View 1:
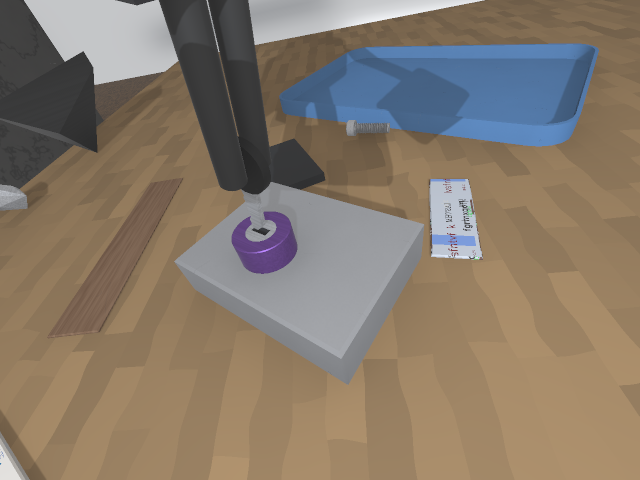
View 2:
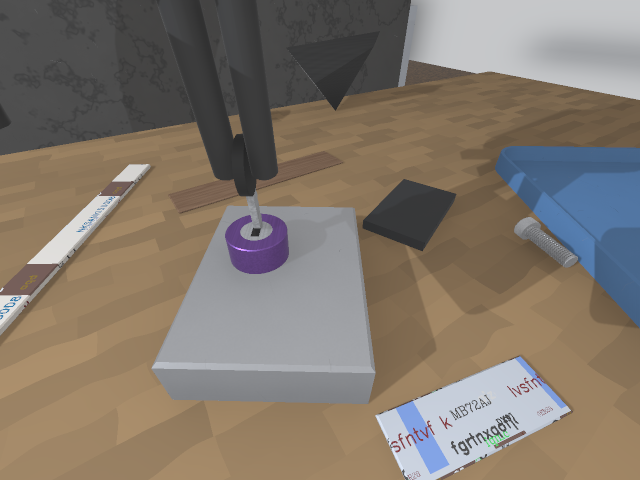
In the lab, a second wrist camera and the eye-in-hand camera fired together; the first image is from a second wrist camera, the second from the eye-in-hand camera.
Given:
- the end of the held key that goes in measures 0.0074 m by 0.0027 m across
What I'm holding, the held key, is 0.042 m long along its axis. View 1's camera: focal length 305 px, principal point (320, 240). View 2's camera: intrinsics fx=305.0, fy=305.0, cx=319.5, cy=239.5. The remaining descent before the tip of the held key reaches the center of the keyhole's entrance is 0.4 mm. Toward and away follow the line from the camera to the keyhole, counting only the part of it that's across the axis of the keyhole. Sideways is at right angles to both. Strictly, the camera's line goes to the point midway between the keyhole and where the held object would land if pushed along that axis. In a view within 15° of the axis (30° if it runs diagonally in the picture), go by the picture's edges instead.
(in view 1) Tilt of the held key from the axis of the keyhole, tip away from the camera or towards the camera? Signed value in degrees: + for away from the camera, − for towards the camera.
+10
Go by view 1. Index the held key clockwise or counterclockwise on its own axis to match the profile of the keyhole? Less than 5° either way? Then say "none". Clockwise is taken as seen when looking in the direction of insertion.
none
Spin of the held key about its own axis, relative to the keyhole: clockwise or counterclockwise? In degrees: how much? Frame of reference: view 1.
2° counterclockwise
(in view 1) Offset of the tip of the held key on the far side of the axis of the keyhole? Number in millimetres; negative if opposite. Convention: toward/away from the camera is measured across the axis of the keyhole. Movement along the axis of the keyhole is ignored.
+2.4
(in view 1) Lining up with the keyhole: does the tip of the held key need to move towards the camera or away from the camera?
towards
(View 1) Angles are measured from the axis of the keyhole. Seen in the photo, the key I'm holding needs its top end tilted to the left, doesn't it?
Yes
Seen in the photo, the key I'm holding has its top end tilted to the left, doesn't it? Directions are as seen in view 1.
No
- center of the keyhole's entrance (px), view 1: (260, 230)
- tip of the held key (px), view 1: (257, 226)
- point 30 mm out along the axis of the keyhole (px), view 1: (235, 168)
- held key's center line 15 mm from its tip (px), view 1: (251, 201)
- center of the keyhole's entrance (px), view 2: (256, 230)
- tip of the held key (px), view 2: (259, 226)
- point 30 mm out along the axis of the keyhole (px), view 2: (245, 163)
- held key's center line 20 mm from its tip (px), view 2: (251, 190)
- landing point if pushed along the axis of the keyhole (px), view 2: (259, 227)
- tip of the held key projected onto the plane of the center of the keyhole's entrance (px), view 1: (258, 227)
